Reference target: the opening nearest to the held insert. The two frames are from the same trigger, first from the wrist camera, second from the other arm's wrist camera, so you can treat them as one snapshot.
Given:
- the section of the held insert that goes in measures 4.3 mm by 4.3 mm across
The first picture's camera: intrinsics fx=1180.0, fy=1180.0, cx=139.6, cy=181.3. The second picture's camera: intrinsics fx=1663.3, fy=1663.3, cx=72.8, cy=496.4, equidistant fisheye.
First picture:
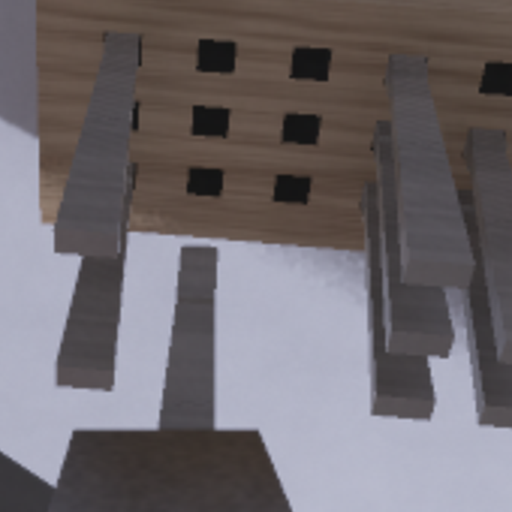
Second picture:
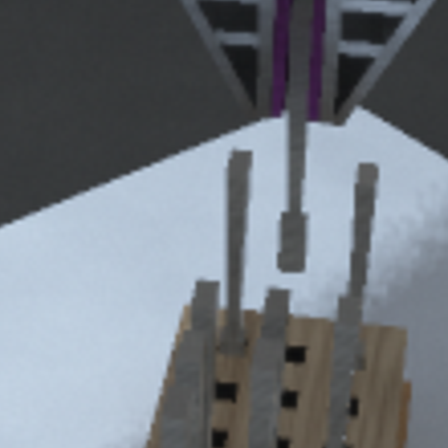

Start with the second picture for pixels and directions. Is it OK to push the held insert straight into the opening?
No. Turn the held insert 2.1 degrees clockwise, as seen from its rear end. Then guide it straight in.
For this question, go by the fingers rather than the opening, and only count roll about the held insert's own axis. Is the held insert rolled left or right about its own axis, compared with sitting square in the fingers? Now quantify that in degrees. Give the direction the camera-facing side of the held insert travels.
0.0 degrees
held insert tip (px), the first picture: [199, 256]
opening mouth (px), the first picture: [210, 121]
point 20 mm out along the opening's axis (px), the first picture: [203, 216]
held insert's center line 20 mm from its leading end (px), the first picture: [189, 385]
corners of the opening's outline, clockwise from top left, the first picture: [193, 105], [230, 108], [227, 138], [191, 135]
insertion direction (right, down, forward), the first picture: [0.09, -0.61, 0.78]
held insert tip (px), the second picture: [291, 266]
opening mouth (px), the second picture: [283, 398]
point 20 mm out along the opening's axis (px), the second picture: [289, 304]
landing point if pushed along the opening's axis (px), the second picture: [283, 398]
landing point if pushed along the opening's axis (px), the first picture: [209, 121]
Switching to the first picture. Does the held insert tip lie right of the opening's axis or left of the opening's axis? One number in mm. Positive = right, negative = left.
0
